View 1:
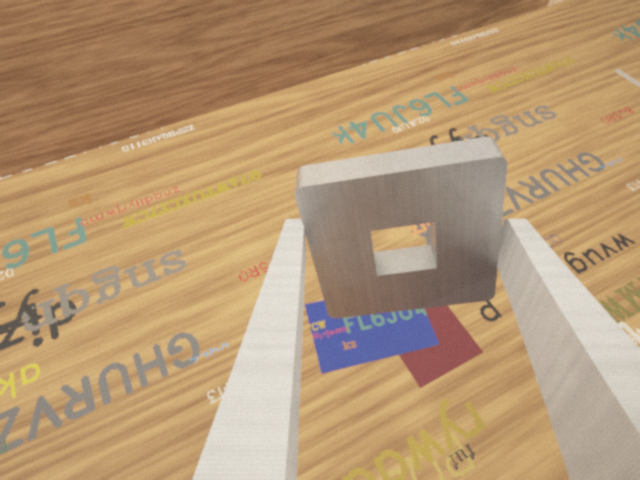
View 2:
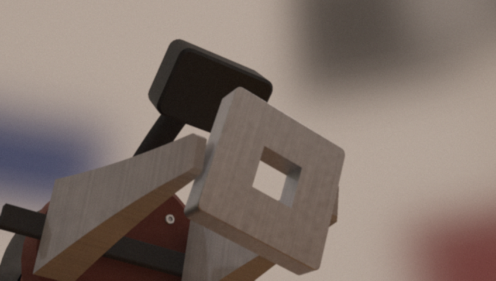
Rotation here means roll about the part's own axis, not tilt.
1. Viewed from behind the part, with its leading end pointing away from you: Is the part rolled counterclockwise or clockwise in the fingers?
counterclockwise
